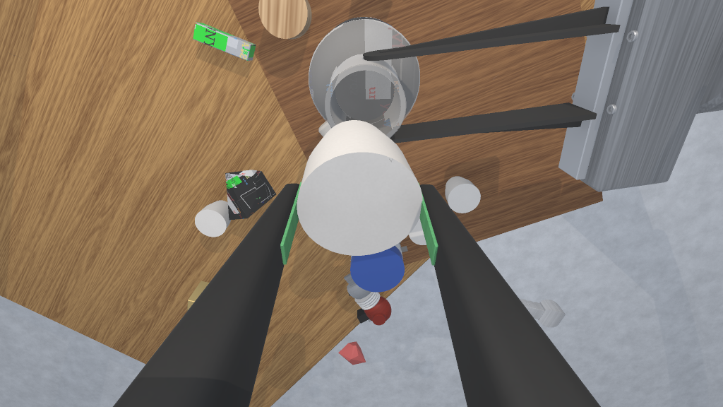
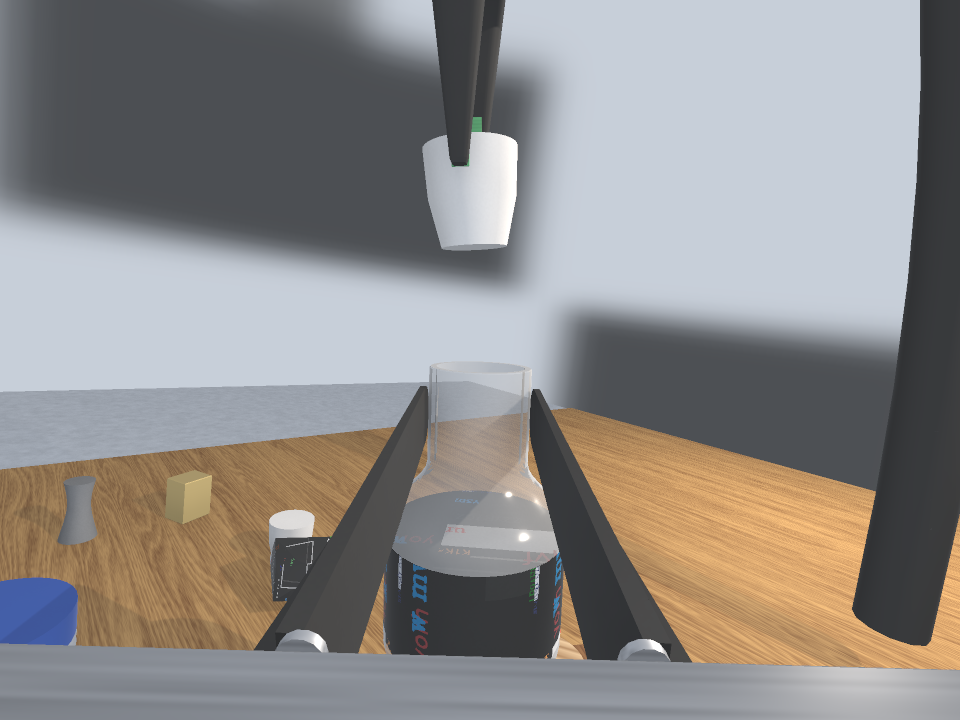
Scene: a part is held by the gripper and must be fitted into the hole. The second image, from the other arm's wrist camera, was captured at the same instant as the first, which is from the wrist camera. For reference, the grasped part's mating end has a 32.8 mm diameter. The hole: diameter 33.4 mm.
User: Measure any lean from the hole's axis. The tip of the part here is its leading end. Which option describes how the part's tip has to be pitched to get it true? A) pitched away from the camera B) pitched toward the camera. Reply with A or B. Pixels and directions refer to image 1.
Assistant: A
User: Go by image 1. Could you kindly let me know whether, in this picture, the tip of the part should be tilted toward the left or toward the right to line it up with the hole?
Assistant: The tip should be tilted toward the right.
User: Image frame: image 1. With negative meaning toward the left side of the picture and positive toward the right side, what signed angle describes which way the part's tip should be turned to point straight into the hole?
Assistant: +4°
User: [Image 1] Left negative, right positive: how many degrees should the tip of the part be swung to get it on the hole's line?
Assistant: 4°
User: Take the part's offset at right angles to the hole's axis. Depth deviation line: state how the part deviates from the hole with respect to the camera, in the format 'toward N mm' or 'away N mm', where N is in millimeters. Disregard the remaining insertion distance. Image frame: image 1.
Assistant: away 4.5 mm
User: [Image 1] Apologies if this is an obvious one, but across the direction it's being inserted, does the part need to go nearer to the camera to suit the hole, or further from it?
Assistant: nearer
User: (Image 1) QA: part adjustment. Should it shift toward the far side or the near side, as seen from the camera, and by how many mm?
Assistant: Near side, 4.5 mm
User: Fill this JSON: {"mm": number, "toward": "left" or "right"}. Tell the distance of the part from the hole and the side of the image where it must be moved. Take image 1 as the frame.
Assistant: {"mm": 4.6, "toward": "right"}
